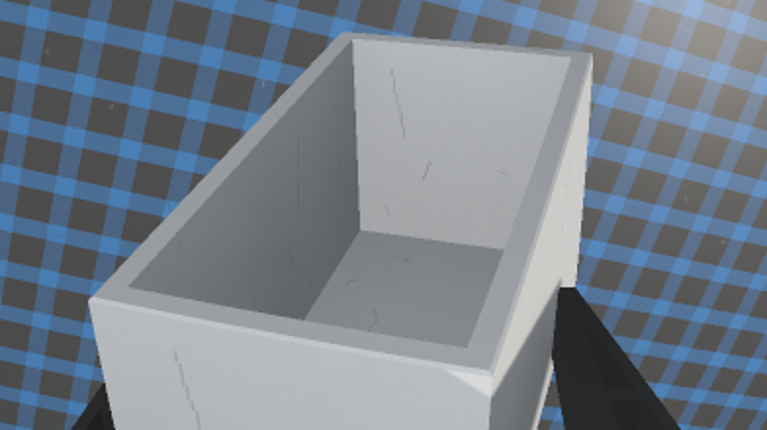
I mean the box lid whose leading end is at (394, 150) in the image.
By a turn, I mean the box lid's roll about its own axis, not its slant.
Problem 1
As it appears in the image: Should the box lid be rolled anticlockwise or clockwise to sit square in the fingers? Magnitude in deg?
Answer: 18.5° anticlockwise
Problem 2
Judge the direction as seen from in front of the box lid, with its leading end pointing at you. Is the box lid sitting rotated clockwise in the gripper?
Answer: Yes
